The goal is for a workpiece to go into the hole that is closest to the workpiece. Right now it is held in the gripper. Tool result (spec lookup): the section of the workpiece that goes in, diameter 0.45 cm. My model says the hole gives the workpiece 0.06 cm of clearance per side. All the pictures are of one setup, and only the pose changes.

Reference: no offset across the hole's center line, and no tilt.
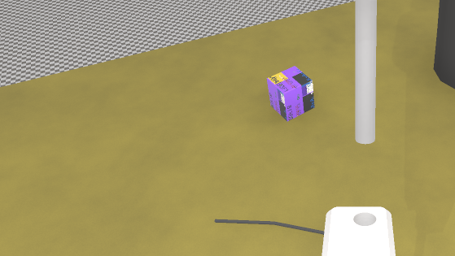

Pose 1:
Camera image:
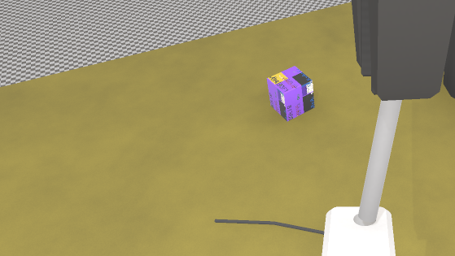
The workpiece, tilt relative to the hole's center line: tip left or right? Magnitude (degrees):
left, 10 degrees

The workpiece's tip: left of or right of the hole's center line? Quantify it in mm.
right, 0.6 mm

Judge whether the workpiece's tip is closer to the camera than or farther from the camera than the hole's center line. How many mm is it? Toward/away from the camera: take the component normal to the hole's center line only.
closer, 2.4 mm

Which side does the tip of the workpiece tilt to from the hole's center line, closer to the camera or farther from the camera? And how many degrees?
closer, 2 degrees

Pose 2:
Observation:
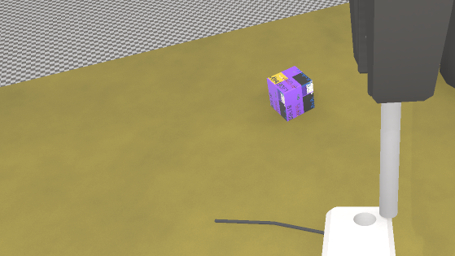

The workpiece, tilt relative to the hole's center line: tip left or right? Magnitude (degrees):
0 degrees

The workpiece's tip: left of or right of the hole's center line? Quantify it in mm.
right, 5.7 mm

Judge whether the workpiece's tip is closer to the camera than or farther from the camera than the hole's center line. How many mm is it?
farther, 1.0 mm

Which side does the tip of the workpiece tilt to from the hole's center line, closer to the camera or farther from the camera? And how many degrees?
0 degrees

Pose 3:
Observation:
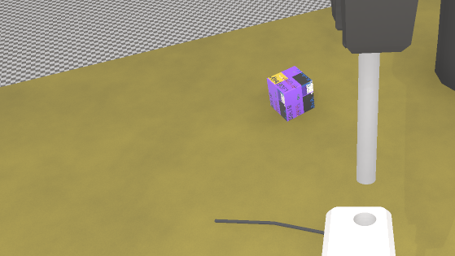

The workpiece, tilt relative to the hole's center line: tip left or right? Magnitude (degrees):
left, 1 degree

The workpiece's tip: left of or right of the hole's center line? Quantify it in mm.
right, 0.2 mm

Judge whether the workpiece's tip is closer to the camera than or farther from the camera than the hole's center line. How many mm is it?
closer, 1.1 mm

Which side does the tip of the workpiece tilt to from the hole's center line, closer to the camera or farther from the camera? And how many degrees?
0 degrees

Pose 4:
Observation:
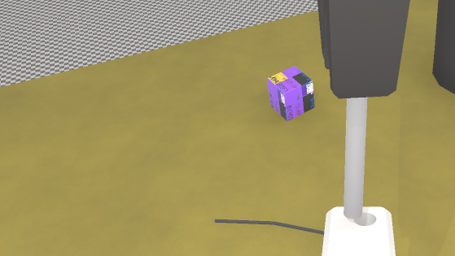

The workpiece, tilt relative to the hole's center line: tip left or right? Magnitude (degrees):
left, 2 degrees

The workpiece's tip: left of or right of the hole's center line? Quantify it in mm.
left, 2.9 mm

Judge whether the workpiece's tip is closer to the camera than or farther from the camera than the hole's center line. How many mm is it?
closer, 2.2 mm

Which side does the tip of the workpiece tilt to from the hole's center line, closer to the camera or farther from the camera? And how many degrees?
closer, 1 degree

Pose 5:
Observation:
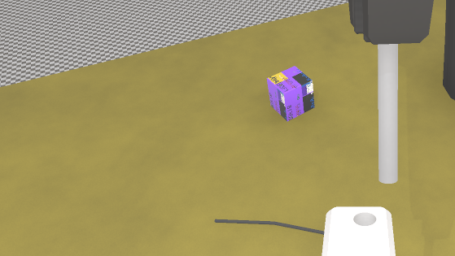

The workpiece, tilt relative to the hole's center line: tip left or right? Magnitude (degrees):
right, 1 degree

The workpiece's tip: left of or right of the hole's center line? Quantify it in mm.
right, 5.5 mm

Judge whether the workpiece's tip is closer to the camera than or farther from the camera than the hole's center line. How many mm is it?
farther, 0.9 mm

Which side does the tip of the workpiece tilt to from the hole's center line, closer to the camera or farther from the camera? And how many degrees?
closer, 7 degrees

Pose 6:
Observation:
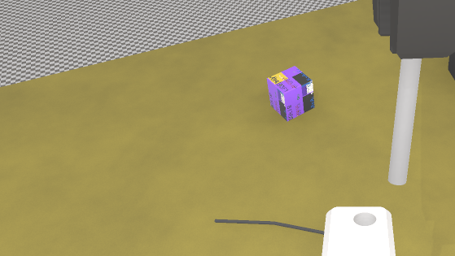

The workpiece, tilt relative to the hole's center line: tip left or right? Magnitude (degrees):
left, 4 degrees

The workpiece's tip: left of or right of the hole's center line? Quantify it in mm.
right, 7.7 mm

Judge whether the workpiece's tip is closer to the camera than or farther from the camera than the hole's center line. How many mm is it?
farther, 3.1 mm

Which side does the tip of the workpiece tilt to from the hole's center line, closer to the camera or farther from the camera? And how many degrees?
closer, 3 degrees

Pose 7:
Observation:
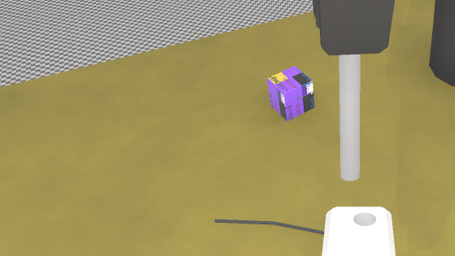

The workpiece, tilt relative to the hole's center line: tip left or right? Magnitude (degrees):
0 degrees

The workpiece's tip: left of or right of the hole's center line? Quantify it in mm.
left, 3.5 mm

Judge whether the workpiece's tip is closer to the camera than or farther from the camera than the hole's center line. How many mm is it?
closer, 0.1 mm

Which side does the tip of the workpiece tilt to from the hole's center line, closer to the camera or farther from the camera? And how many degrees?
farther, 3 degrees
